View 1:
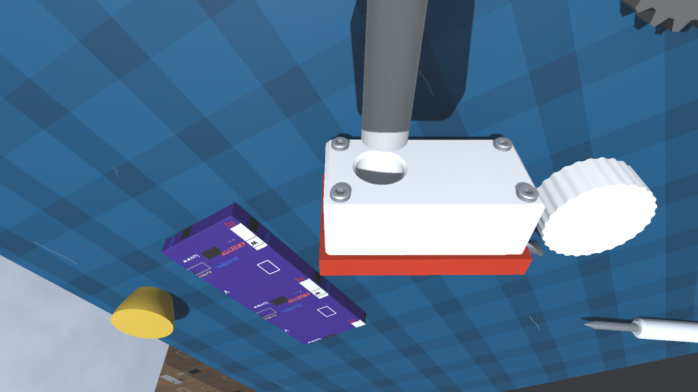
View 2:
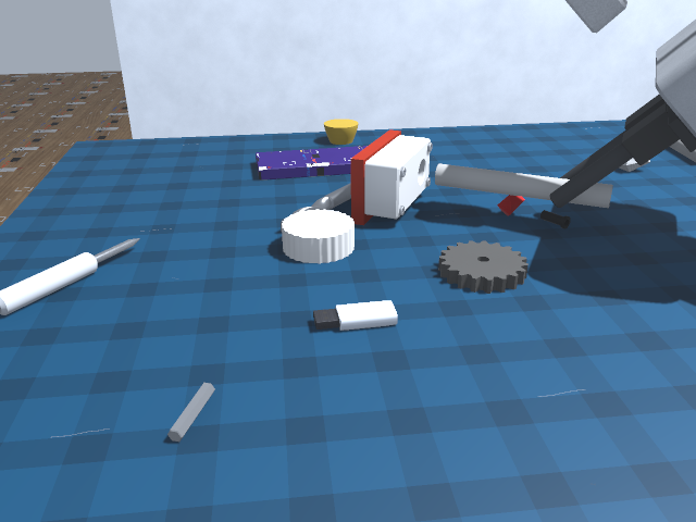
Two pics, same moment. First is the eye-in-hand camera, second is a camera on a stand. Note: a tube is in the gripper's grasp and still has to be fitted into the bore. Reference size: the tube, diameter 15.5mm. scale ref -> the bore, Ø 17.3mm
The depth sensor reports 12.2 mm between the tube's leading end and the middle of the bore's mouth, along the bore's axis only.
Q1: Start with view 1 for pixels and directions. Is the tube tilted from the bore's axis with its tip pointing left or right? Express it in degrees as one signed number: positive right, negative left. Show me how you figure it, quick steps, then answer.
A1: Tip at (384, 137)
30 mm back along its center line: (392, 49)
If it were straight, that would be at (392, 49)
The difference has a component of 0.0 px left
At about 3.58 px/mm, that's 0.0 / 3.58 = 0.0 mm
Its rear end leans asin(0.0 / 30) = 0° that way
Answer: 0
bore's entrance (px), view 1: (380, 166)
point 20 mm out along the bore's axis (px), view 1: (384, 117)
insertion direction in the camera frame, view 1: [-0.01, 0.72, 0.70]
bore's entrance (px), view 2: (422, 171)
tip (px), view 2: (437, 174)
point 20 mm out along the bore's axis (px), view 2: (448, 175)
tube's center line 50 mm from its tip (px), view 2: (507, 183)
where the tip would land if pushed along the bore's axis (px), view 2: (421, 172)
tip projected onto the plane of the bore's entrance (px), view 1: (381, 166)
